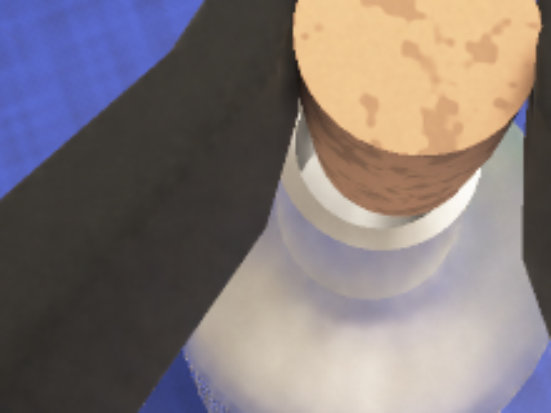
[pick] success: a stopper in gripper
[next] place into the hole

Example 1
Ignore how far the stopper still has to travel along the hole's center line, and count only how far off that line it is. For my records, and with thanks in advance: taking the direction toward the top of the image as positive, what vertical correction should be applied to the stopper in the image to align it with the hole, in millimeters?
+8 mm
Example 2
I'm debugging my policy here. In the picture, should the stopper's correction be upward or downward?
Upward
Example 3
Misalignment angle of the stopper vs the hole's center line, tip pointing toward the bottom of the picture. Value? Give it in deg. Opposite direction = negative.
0
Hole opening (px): (378, 144)
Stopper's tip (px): (396, 132)
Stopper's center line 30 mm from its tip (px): (414, 47)
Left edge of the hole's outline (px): (295, 145)
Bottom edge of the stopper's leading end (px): (400, 216)
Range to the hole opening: 22.7 cm
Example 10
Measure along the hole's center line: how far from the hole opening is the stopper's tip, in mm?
Unclear when looking along the axis: about 25 to 49 mm. A side view would settle it.
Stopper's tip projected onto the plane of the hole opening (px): (380, 208)
